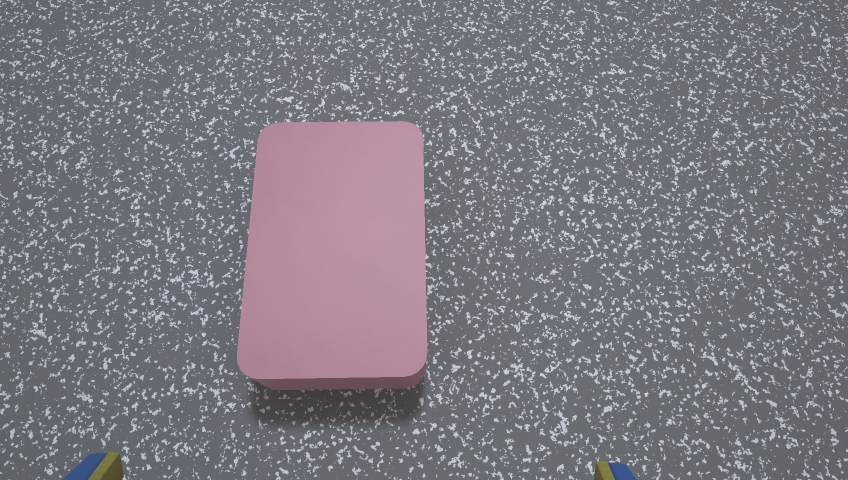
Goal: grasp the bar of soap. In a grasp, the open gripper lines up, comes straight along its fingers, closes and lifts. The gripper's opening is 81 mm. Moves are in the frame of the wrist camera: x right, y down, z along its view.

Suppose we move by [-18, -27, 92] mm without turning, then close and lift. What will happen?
It slips out as the fingers close.
